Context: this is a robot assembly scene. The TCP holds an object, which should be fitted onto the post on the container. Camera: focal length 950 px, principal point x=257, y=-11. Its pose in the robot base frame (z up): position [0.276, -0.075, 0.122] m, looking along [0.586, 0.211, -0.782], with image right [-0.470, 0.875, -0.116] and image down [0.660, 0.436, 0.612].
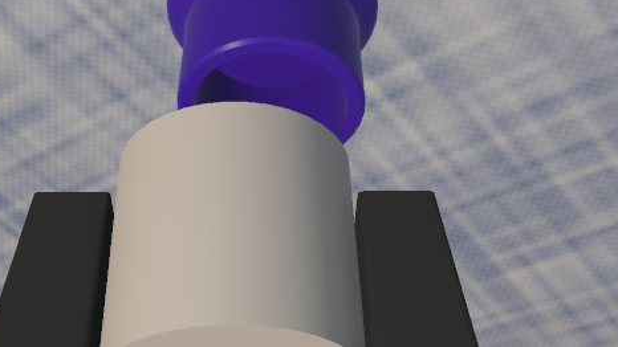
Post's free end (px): x=271, y=108
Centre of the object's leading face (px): x=234, y=169
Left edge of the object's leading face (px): x=120, y=168
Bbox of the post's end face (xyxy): [180, 42, 361, 167]
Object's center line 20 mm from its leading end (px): x=233, y=326
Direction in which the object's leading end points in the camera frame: [-0.01, -0.72, 0.69]
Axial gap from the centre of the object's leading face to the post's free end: 6 mm
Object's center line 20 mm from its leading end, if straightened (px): x=227, y=316
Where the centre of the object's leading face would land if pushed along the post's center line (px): x=236, y=134
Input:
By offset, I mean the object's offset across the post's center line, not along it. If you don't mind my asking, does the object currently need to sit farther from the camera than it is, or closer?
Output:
closer
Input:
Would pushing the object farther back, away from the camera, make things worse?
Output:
Yes
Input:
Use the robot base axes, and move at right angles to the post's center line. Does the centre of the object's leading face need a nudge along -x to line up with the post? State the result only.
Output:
Yes
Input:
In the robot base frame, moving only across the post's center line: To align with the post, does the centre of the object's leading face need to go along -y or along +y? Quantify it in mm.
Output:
+y, 2 mm
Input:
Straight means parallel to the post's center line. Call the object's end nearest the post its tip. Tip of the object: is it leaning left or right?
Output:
Left.
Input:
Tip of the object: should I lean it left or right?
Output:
Right.
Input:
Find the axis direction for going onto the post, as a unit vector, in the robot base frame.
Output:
[0.02, -0.10, -0.99]
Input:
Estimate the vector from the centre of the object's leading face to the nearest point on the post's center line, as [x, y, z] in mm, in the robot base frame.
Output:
[-6.3, 1.6, -0.3]
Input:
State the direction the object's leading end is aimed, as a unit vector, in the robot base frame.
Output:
[-0.06, -0.18, -0.98]
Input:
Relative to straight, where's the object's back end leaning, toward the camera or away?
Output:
It's leaning away from the camera.
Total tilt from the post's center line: 7°
